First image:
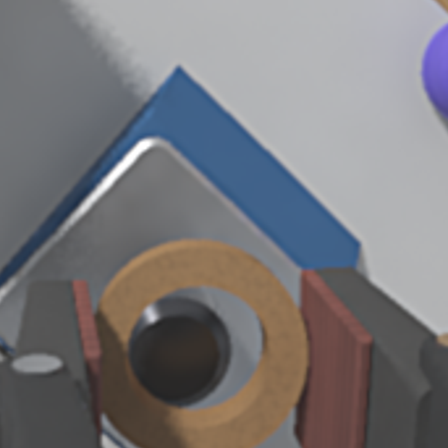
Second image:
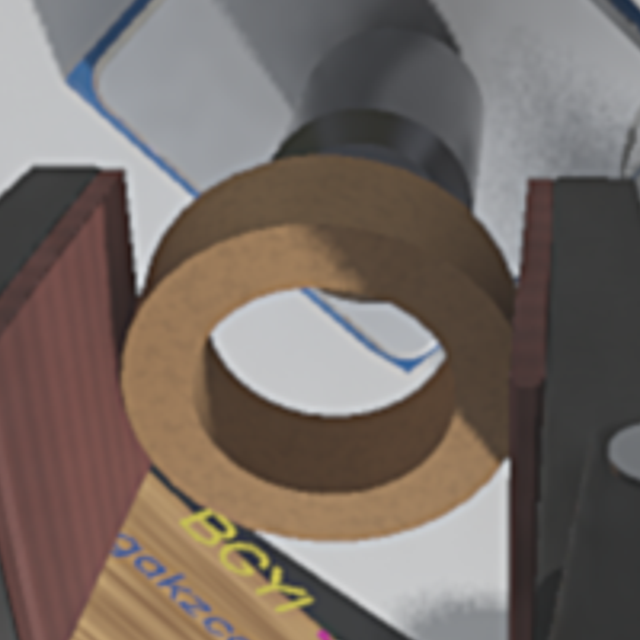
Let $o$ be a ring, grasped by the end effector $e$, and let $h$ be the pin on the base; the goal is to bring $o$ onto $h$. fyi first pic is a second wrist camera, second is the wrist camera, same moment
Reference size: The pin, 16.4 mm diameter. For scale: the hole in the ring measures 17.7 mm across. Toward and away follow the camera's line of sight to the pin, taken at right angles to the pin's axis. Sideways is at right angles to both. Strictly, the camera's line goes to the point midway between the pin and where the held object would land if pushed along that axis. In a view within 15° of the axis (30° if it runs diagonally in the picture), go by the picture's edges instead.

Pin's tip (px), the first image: (174, 358)
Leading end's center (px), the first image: (194, 343)
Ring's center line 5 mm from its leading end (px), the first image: (196, 351)
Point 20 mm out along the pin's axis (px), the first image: (193, 412)
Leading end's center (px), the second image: (330, 319)
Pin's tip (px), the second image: (363, 220)
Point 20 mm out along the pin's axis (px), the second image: (325, 357)
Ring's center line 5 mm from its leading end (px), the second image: (326, 361)
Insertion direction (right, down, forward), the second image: [0.02, -0.42, 0.91]
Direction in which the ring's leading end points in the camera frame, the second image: [-0.06, -0.53, 0.85]
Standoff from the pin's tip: 7 mm
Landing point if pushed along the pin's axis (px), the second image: (343, 273)
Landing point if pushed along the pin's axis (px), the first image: (187, 326)
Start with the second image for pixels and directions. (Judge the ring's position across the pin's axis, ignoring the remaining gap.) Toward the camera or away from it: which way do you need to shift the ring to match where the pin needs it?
Toward
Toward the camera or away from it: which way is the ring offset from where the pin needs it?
Away
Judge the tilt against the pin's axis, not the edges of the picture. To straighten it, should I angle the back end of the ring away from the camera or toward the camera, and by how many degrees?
Toward the camera, 5 degrees
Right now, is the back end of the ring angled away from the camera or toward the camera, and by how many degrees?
Away from the camera, 5 degrees
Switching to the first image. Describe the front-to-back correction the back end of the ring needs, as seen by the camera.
Leaning away from the camera
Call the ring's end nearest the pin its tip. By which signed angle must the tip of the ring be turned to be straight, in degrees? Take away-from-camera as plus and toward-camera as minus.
-8°
